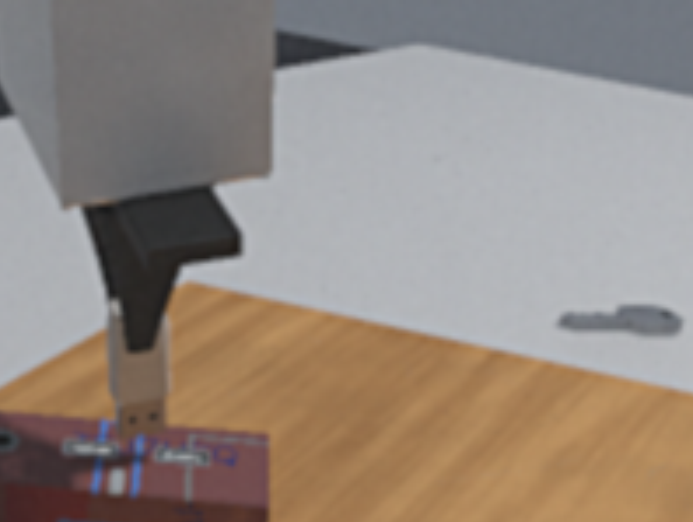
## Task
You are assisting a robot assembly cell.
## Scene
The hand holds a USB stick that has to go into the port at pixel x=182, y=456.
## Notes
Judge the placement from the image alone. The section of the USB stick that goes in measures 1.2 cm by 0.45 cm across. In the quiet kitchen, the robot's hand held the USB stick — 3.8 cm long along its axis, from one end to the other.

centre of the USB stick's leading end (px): (141, 431)
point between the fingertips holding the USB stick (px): (132, 335)
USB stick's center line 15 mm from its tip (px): (139, 382)
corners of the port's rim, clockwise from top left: (158, 448), (207, 452), (207, 464), (157, 460)
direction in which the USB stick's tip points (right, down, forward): [0.09, 0.88, 0.46]
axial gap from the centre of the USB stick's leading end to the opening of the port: 8.4 mm
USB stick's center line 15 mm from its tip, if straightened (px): (143, 381)
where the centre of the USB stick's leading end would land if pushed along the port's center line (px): (139, 459)
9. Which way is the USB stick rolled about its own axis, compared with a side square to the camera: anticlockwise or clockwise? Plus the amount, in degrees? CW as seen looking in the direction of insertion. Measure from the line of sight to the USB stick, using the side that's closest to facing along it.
Can't tell exactly from this view: probably between 7 degrees anticlockwise and 37 degrees anticlockwise. A closer look or another angle would help.
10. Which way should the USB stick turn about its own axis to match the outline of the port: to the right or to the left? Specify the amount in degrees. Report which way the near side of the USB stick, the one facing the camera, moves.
Unclear from this view: somewhere between 42 degrees left and 12 degrees left. A closer look or another angle would help.
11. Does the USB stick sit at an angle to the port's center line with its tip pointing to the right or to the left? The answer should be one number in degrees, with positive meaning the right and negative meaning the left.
3
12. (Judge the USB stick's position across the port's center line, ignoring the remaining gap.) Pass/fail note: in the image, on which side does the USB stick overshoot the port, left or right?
Left
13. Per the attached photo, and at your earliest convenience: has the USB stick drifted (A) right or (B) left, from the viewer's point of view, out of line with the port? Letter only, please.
B
